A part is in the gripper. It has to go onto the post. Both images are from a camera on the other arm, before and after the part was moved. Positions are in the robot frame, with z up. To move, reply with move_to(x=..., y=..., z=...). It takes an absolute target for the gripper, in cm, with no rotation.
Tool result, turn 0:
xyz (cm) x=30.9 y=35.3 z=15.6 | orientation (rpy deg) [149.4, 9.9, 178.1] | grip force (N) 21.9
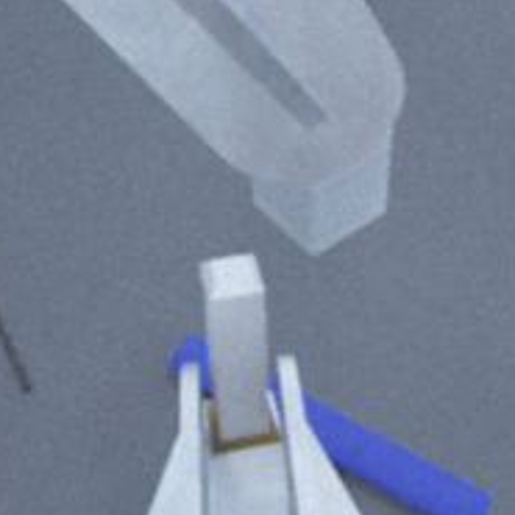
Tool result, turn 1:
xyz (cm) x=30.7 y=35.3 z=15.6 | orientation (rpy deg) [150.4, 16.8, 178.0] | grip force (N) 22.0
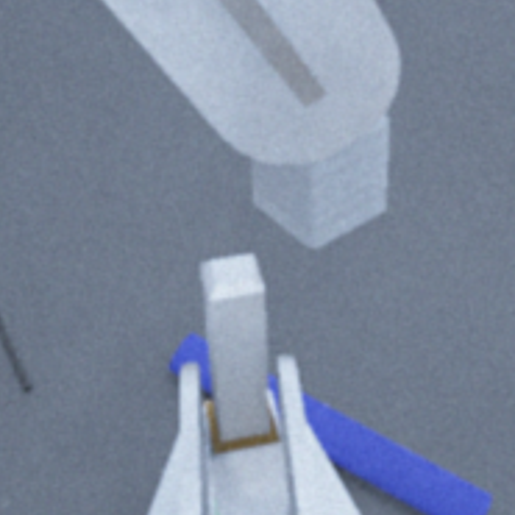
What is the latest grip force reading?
22.0 N
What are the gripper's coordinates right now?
x=30.7 y=35.3 z=15.6
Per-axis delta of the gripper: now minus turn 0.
x=-0.2 y=0.0 z=0.0
